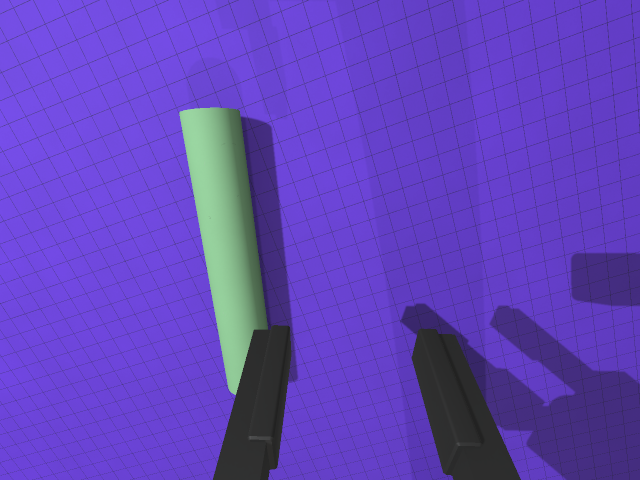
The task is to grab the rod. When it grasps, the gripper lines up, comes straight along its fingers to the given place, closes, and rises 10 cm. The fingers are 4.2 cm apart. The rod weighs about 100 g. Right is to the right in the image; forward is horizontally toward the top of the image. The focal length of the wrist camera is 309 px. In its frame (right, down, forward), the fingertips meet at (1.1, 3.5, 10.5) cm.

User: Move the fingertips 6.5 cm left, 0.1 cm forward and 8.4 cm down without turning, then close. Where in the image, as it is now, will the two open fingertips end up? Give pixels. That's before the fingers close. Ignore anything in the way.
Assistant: (199, 257) and (268, 259)

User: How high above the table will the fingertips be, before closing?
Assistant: 0.9 cm

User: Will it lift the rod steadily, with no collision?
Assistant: Yes
